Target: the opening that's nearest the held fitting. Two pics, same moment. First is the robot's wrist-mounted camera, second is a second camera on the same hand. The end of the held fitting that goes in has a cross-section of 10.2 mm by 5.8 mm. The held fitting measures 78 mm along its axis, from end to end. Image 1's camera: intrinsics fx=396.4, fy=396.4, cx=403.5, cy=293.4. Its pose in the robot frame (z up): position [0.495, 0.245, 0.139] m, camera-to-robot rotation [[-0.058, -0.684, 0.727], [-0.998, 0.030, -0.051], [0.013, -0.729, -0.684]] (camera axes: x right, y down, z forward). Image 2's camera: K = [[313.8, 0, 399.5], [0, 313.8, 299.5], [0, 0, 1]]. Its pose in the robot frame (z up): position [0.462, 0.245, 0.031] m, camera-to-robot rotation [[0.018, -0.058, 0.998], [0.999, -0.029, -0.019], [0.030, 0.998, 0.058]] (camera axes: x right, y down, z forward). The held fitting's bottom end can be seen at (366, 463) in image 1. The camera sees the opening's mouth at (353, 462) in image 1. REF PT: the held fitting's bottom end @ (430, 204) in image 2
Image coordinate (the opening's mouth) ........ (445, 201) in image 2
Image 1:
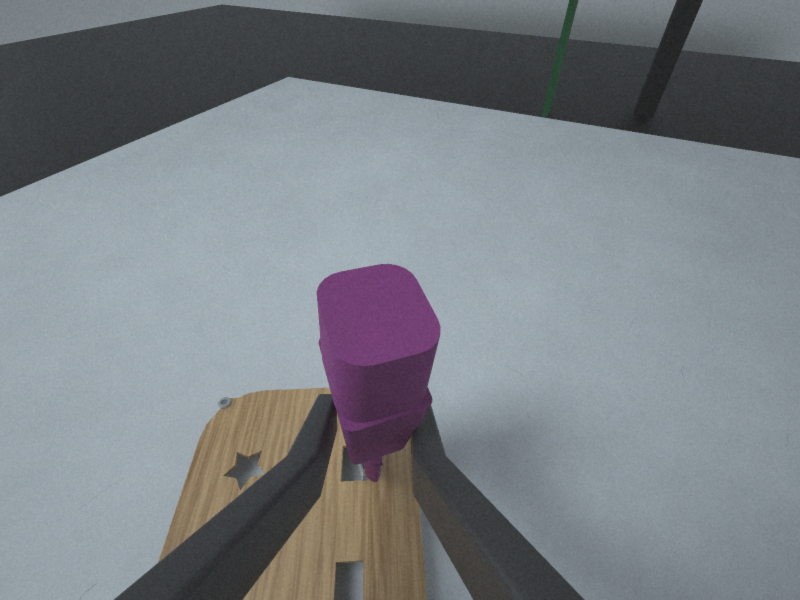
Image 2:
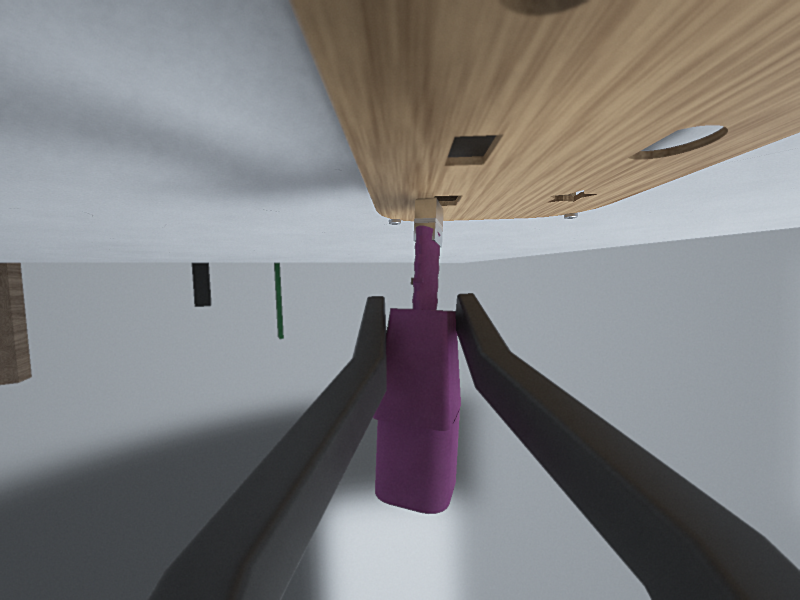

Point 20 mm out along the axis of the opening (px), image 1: (348, 432)
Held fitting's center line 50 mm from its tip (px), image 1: (372, 386)
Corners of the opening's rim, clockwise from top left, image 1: (342, 445), (364, 444), (363, 479), (341, 481)
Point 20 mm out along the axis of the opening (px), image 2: (447, 272)
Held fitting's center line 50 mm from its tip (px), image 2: (421, 382)
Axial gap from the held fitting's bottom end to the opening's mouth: 1 mm
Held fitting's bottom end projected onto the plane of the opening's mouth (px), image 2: (430, 201)
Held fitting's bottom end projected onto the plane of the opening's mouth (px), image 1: (366, 464)

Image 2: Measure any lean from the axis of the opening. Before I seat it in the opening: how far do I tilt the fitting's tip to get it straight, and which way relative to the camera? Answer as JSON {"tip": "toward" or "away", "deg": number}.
{"tip": "toward", "deg": 5}

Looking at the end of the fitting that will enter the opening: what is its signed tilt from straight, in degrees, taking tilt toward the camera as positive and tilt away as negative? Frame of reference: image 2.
-5°

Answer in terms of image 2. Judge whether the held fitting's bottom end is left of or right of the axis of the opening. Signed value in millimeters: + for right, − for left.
-4

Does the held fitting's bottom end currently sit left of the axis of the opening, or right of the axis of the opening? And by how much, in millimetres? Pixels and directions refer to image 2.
Left, 4 mm

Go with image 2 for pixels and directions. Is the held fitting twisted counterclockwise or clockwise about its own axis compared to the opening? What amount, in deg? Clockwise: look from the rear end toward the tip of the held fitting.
Counterclockwise, 17 degrees

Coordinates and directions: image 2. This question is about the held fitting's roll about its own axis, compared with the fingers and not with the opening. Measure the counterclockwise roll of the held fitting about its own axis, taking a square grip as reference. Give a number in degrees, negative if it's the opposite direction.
20

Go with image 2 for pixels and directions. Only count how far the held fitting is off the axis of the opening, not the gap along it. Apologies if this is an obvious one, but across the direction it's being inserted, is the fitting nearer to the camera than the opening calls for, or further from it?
nearer

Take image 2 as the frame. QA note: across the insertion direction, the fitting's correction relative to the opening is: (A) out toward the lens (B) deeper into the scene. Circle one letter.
B
